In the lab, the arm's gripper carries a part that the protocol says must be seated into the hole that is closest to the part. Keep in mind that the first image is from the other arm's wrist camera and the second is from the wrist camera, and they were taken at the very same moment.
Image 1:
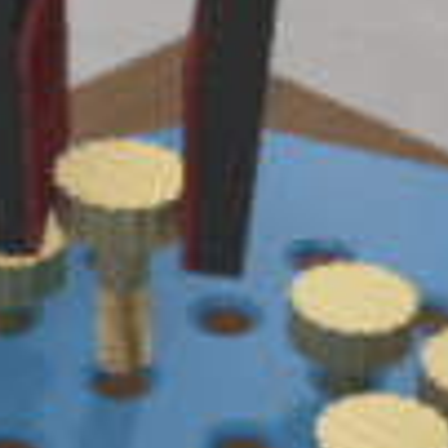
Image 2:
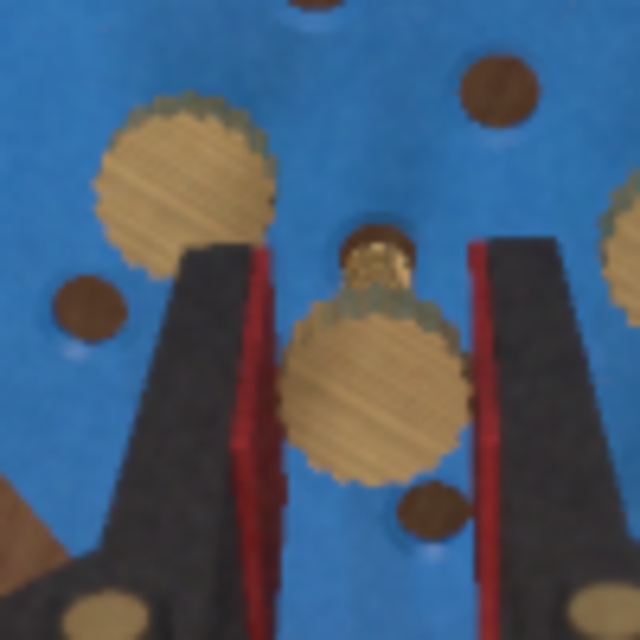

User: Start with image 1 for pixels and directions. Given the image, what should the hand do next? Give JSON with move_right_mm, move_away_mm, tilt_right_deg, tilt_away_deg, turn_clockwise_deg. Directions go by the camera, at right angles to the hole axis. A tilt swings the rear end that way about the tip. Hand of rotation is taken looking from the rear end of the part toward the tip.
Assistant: {"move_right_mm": 0.0, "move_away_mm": 0.0, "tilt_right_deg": 0, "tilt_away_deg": 0, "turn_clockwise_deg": 0}
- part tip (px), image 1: (120, 359)
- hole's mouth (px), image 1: (120, 378)
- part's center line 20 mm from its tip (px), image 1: (122, 200)
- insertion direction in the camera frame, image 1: [-0.09, 0.74, 0.67]
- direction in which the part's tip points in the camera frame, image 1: [-0.09, 0.74, 0.67]
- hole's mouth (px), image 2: (378, 262)
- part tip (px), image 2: (377, 274)
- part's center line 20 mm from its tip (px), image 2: (374, 383)
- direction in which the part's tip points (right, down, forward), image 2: [0.01, -0.42, 0.91]
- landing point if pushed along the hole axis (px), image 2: (378, 262)
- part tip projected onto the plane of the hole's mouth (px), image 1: (120, 378)
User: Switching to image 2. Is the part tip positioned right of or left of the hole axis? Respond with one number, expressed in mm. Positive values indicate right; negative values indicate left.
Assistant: 0
